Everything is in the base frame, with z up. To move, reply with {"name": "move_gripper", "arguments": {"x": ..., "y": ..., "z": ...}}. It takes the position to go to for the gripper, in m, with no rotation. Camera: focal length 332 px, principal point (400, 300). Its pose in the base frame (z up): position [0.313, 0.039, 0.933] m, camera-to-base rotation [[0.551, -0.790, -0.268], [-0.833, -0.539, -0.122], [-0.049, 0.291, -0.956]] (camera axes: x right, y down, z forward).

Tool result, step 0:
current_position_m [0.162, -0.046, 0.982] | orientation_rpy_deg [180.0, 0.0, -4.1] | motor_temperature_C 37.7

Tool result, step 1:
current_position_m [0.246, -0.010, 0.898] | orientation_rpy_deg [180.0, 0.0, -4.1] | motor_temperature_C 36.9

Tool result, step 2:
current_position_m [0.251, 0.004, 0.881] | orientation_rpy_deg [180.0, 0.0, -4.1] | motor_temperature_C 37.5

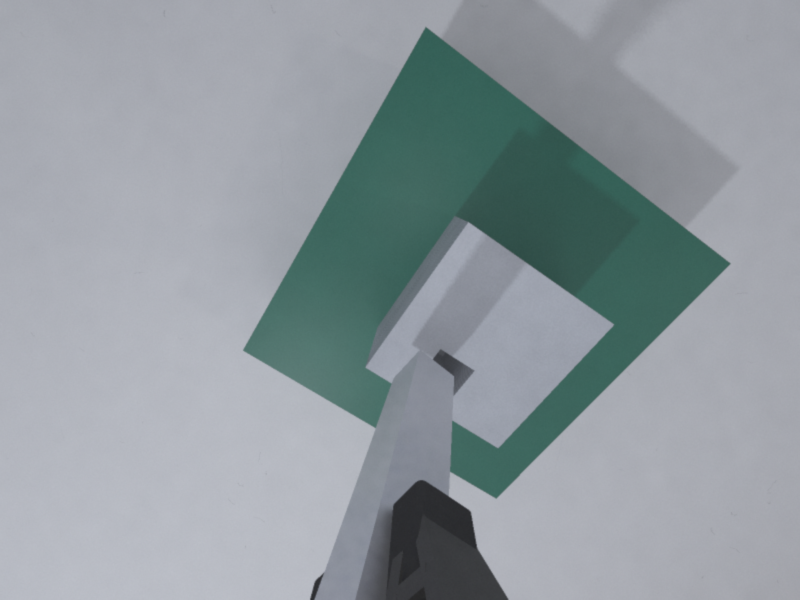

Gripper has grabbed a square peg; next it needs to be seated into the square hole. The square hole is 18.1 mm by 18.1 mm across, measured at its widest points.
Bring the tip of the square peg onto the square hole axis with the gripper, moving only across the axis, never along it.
{"name": "move_gripper", "arguments": {"x": 0.251, "y": -0.008, "z": 0.881}}

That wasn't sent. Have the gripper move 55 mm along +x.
{"name": "move_gripper", "arguments": {"x": 0.306, "y": 0.004, "z": 0.881}}

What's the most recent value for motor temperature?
37.5 C

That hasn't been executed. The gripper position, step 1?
[0.246, -0.010, 0.898]
